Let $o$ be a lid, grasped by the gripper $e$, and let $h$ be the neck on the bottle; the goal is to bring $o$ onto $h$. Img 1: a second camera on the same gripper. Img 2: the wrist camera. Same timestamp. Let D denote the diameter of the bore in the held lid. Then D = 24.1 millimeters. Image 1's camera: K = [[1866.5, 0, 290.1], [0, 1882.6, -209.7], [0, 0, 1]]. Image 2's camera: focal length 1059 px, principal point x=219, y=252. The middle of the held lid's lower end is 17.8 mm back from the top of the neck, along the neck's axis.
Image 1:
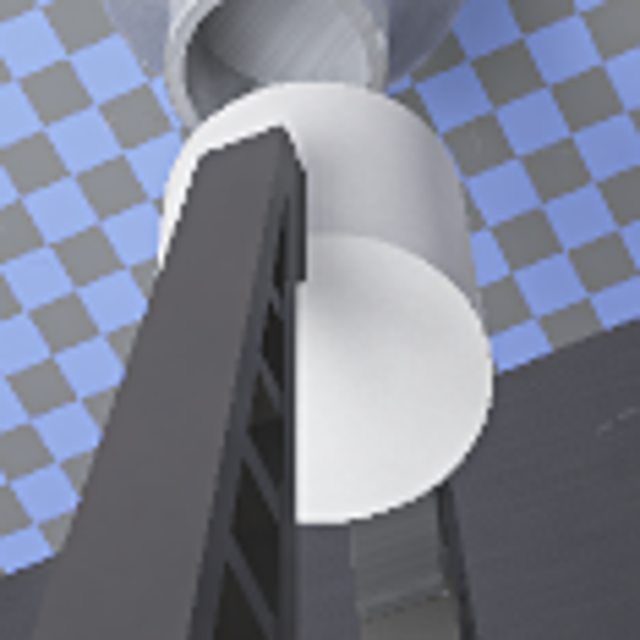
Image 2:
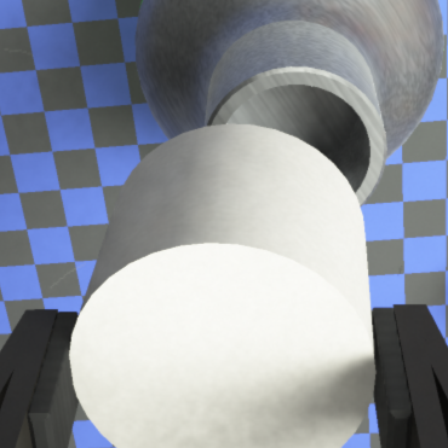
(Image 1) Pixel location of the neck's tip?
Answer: x=275, y=72
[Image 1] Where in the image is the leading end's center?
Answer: x=313, y=213
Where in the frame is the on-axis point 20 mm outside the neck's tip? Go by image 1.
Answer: x=270, y=171
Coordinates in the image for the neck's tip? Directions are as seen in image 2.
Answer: x=294, y=155
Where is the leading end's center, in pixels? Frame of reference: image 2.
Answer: x=237, y=237
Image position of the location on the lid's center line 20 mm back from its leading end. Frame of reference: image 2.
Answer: x=224, y=343
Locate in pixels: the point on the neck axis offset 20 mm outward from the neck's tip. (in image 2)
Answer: x=298, y=234
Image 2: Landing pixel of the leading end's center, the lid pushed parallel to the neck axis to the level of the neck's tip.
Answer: x=240, y=167
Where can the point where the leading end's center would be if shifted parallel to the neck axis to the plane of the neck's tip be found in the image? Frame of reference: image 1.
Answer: x=314, y=122
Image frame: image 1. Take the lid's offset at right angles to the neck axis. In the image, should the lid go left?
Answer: Yes
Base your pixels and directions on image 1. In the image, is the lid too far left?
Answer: No
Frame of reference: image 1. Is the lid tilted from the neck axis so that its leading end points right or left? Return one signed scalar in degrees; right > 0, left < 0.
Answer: -1
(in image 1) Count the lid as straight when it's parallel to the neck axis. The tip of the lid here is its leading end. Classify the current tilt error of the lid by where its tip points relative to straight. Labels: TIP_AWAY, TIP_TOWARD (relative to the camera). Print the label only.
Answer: TIP_TOWARD
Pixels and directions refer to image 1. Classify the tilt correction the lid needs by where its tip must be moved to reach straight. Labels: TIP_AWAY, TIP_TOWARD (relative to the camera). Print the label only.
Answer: TIP_AWAY
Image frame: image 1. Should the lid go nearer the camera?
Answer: Yes
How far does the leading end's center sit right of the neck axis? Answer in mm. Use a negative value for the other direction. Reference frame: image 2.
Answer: -6.7
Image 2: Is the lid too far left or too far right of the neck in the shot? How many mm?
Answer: Left, 6.7 mm
